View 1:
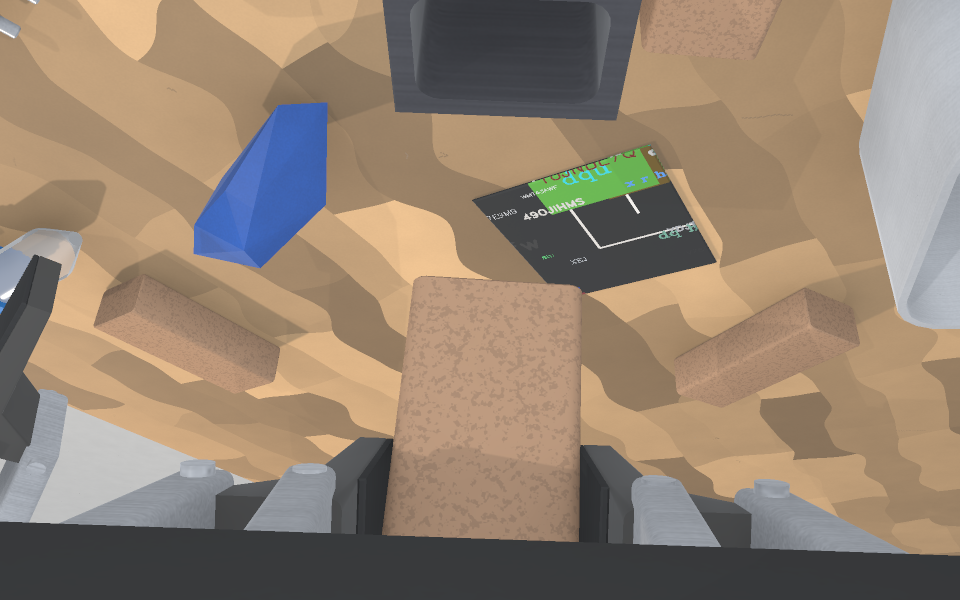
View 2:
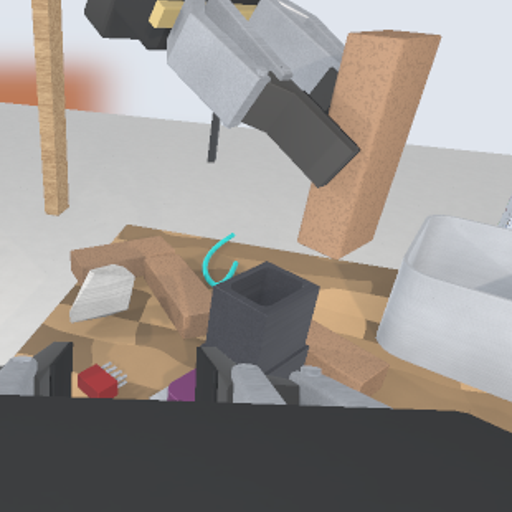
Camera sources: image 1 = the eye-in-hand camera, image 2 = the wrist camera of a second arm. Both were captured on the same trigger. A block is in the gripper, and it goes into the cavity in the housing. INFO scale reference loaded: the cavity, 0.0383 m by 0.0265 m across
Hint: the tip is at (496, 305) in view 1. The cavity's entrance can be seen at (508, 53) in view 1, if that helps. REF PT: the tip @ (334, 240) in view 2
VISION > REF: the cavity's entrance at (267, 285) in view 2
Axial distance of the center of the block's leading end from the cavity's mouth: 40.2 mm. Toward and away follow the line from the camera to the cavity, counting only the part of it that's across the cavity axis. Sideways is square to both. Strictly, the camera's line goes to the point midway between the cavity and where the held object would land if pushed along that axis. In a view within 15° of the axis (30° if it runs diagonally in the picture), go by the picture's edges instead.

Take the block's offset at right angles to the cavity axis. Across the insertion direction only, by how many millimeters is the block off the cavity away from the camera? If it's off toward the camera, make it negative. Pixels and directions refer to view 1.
+31 mm
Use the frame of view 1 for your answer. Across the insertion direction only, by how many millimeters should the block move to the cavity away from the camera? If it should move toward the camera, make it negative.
-31 mm
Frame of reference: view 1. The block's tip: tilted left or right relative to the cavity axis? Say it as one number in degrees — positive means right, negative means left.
1
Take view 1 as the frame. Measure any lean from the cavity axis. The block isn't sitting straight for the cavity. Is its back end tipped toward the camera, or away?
Away
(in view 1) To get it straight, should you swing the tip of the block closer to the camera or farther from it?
farther
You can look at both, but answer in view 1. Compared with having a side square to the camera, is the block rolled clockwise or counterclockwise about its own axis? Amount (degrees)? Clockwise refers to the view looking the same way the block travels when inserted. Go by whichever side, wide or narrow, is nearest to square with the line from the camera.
Counterclockwise, 1 deg
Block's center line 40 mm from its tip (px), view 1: (483, 497)
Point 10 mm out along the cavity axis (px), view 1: (507, 90)
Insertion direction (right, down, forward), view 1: [0.05, -0.86, 0.51]
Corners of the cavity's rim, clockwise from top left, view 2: (226, 286), (268, 266), (307, 285), (265, 308)
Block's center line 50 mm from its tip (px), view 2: (366, 134)
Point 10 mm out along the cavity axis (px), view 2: (270, 270)
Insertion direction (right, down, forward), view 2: [-0.03, 0.87, 0.49]
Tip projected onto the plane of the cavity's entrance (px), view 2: (316, 311)
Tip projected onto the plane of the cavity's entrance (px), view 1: (502, 154)
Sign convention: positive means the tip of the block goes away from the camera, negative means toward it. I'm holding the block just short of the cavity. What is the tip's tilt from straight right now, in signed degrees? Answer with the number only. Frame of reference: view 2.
2
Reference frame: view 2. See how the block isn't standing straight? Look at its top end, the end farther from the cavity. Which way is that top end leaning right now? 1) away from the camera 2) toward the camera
2
